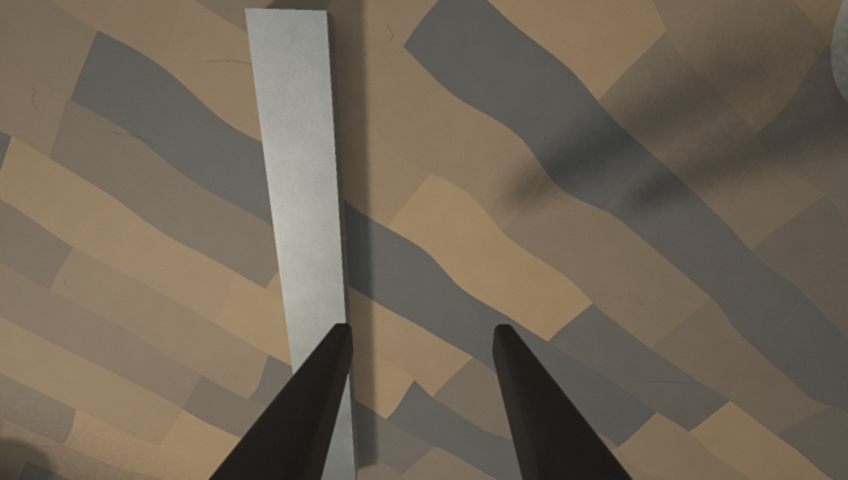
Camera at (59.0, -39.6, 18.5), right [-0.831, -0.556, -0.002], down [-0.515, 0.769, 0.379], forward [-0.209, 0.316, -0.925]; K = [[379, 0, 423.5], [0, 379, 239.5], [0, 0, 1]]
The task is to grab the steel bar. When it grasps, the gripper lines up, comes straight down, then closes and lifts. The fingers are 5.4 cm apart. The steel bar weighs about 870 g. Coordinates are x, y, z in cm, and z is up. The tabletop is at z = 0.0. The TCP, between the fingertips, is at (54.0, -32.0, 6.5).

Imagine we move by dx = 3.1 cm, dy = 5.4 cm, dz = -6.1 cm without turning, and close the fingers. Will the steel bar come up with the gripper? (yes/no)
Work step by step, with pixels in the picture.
Open fingertips: (276, 312) and (372, 312)
Their height above the table: 0.4 cm
Way in: clear.
The fingers overlap it by 0.9 cm from their tips.
Width at the pads: 3.1 cm
Once gripped, the pads press on it head-on.
Weight: about 870 g
Center of mass: (317, 303), 0.7 cm horizontally from the middle of where it's gripped
The pads can hold that.
Answer: yes

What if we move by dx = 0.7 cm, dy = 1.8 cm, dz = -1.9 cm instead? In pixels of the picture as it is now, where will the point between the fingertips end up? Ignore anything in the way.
(387, 332)

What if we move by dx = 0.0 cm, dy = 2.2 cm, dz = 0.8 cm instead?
(391, 391)
